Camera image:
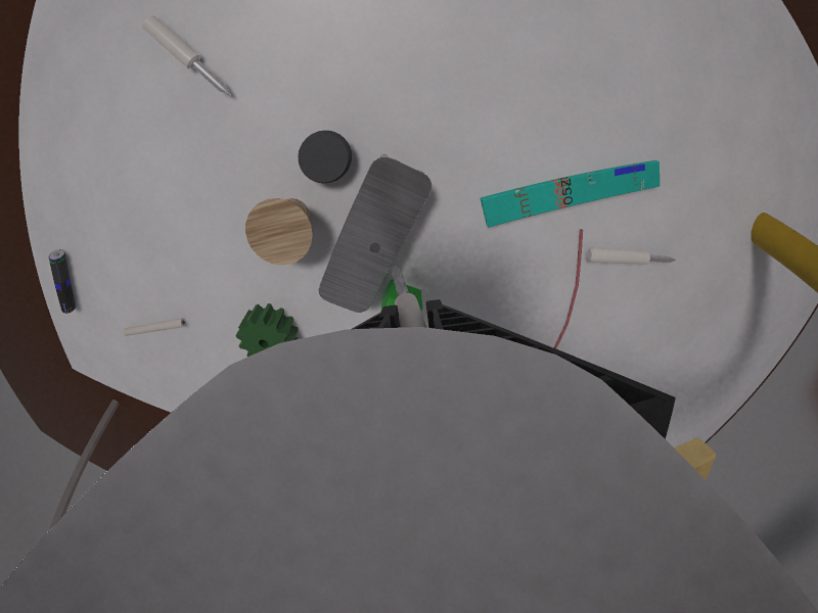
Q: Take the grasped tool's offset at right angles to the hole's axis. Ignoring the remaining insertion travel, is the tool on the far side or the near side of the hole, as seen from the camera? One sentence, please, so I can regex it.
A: It is on the far side.
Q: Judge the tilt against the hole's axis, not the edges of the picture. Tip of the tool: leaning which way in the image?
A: Left
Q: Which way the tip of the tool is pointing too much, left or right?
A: It points too much to the left.
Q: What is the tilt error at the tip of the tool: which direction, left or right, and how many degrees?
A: Left, 9°
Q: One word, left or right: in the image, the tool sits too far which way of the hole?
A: right
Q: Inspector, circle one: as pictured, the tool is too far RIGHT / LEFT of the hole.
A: Right
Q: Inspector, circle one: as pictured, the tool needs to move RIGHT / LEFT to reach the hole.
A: Left
